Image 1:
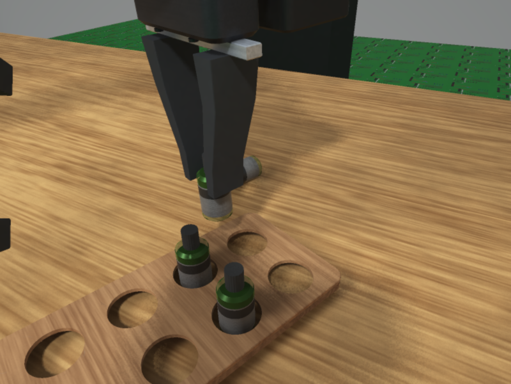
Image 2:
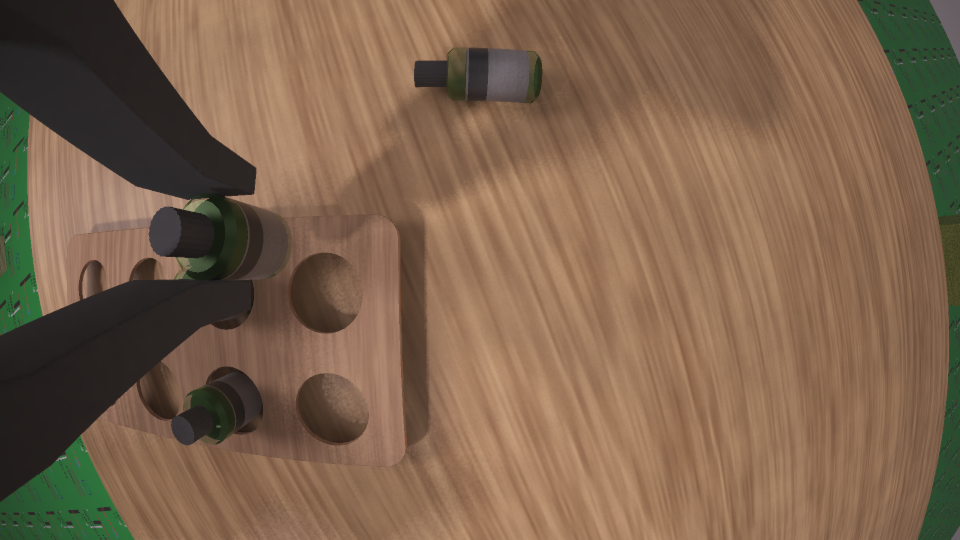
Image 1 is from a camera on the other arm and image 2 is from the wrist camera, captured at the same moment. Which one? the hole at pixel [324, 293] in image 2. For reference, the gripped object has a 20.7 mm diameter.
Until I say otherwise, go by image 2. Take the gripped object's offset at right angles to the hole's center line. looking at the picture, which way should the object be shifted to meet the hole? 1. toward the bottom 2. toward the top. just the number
1
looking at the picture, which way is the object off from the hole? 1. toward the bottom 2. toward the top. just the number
2
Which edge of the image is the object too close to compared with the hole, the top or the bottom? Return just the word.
top
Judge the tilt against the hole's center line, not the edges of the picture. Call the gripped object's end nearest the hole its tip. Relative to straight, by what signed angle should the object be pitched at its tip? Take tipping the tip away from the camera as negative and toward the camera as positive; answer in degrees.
-2°
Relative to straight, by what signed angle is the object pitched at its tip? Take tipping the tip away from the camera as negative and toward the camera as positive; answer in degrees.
+2°
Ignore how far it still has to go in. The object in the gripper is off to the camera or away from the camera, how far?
Away from the camera, 12.2 mm.
